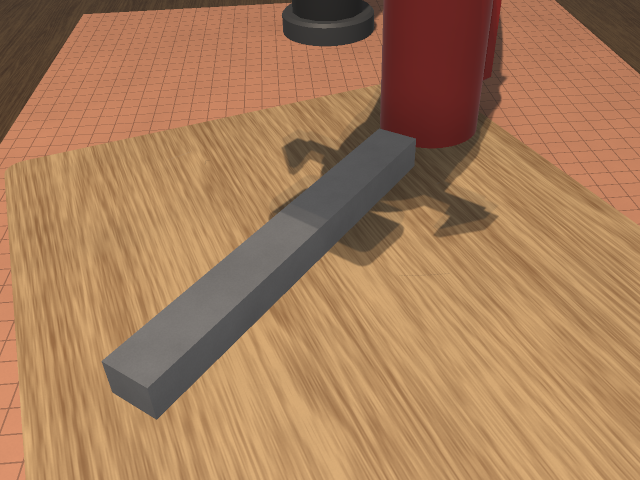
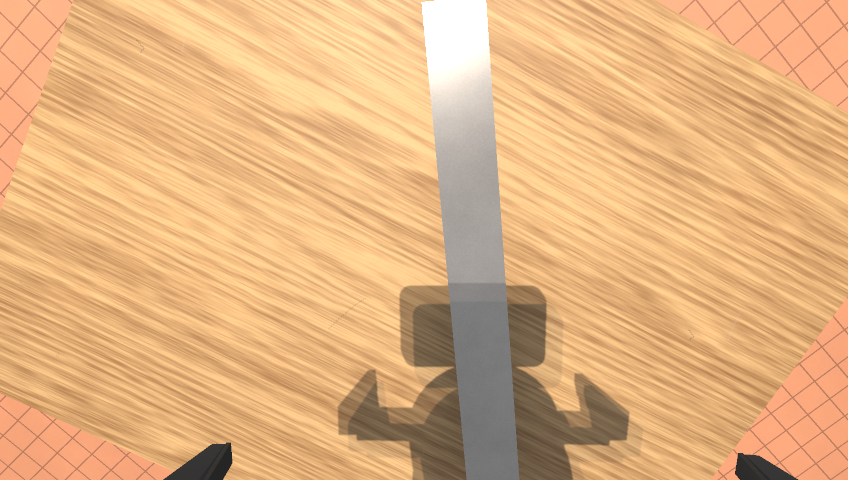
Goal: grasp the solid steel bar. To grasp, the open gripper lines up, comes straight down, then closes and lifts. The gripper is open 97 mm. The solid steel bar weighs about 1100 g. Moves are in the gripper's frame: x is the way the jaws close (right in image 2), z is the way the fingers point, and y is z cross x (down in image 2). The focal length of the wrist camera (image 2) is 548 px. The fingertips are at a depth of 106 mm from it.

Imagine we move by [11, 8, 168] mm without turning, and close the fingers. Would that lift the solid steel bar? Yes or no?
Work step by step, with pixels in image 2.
Open fingertips: [377, 261] and [574, 264]
Their height above the table: 12 mm
Way in: clear.
The fingers overlap it by 9 mm from their tips.
Width at the pads: 27 mm
Once gripped, the pads press on it about 5° from head-on.
Weight: about 1100 g
Center of mass: [474, 262], 1 mm horizontally from the middle of where it's gripped
The pads can hold that.
Answer: Yes

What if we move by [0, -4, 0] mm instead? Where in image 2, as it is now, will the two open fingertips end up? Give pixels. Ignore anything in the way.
[230, 435] and [738, 445]

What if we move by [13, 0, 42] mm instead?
[337, 358] and [701, 365]

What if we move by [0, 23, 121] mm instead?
[340, 325] and [572, 329]

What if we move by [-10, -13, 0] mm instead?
[177, 388] and [694, 398]

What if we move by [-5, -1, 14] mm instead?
[231, 408] and [677, 417]

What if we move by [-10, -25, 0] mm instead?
[170, 333] and [700, 342]
